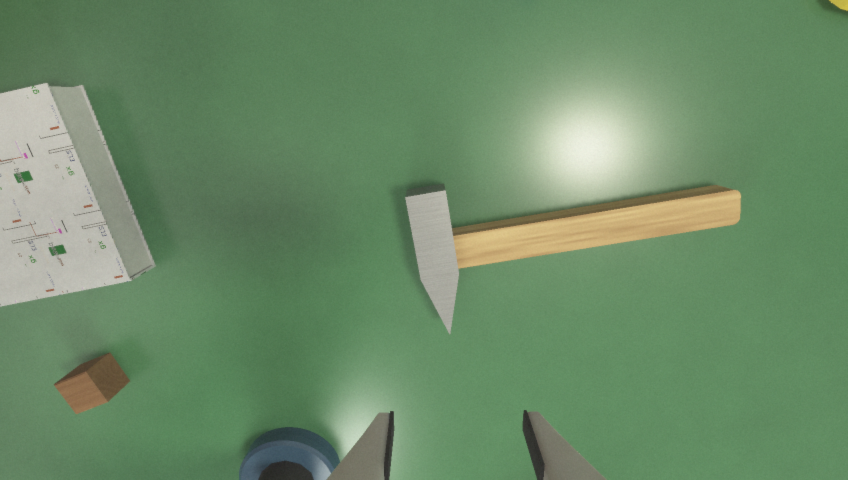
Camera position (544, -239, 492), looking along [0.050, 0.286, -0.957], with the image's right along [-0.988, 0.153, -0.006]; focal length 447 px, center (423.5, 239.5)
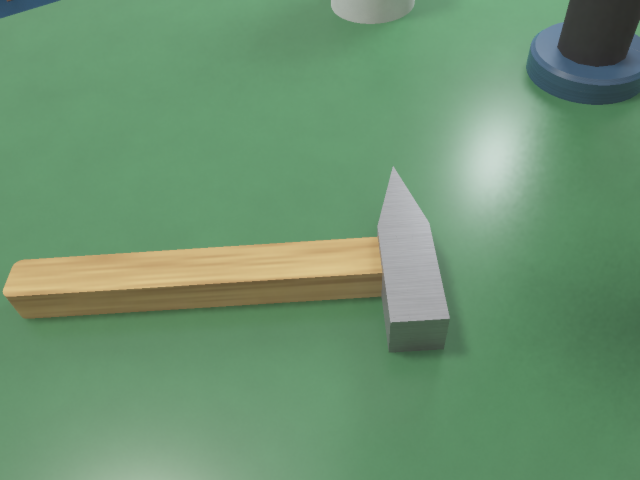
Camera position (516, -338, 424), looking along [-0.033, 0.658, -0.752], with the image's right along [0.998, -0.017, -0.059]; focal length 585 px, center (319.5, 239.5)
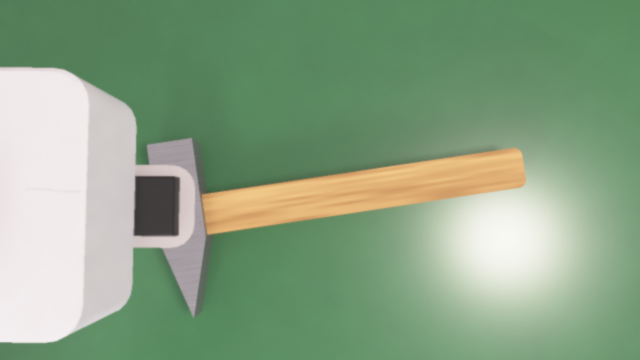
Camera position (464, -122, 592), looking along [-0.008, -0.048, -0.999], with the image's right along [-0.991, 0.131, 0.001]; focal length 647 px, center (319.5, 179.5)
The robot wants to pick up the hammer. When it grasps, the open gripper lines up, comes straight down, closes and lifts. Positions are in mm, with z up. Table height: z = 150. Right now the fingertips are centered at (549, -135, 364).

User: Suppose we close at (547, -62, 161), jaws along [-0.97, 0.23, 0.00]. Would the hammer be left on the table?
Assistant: Yes
